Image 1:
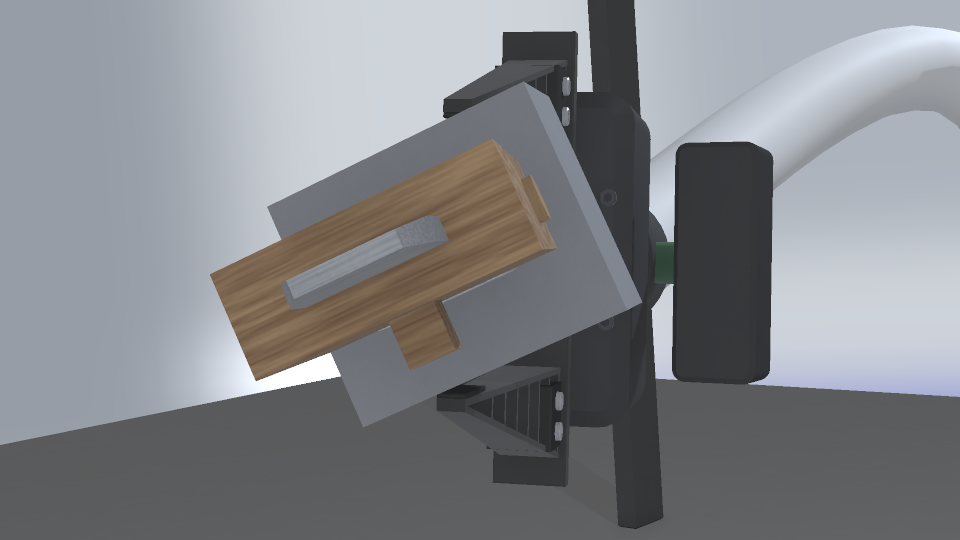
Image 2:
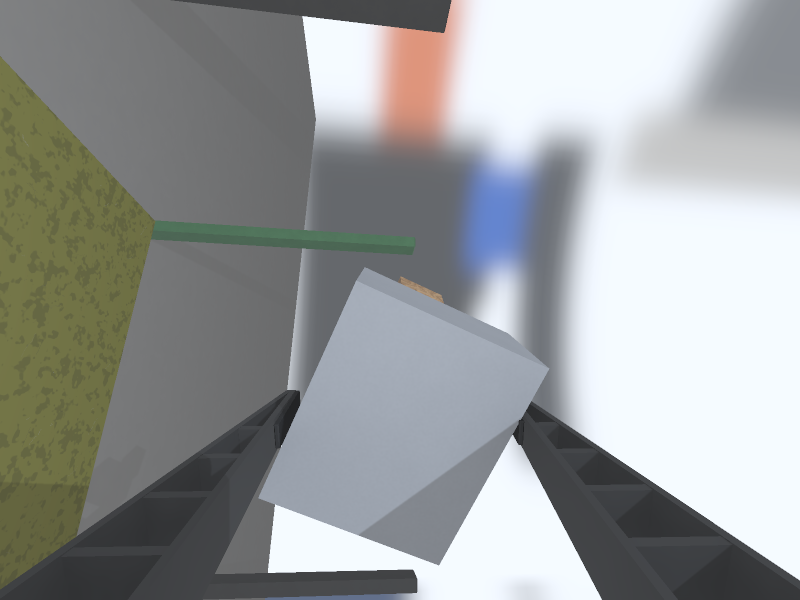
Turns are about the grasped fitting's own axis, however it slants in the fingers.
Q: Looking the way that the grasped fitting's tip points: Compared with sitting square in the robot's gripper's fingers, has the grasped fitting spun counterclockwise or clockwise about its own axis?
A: Clockwise
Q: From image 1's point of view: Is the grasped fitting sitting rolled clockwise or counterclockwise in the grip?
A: Counterclockwise
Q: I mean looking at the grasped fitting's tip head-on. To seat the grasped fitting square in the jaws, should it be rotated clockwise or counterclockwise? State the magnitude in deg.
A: 26° clockwise
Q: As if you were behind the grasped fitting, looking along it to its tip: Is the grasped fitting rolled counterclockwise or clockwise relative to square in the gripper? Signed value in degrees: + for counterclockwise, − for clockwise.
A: -26
